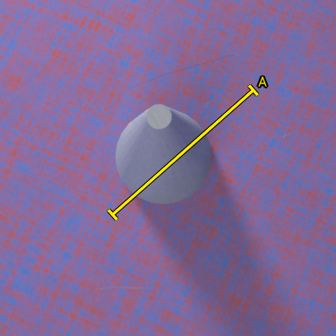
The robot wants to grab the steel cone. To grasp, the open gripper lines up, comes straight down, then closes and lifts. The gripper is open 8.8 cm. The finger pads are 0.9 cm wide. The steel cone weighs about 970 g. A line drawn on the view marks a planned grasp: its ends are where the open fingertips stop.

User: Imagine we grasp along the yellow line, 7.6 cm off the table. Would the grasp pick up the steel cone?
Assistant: No.
